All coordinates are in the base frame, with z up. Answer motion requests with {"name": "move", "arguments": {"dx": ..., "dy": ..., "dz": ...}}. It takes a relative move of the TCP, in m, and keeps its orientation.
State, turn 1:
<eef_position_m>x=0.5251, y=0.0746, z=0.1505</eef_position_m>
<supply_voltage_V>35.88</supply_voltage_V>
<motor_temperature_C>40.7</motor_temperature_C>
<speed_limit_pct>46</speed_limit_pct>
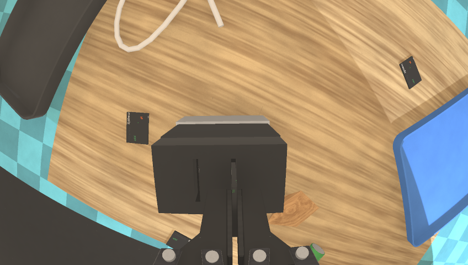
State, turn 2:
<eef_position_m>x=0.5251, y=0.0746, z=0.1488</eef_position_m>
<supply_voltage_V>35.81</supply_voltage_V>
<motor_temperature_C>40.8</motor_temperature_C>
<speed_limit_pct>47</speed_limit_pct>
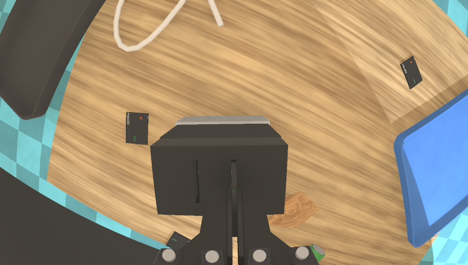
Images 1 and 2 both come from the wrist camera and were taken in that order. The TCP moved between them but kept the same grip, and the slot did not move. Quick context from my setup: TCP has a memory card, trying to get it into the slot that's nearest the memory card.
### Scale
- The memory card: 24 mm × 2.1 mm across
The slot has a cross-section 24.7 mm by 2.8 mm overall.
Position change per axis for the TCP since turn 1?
x=0.0000, y=0.0000, z=-0.0017
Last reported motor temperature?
40.8 C
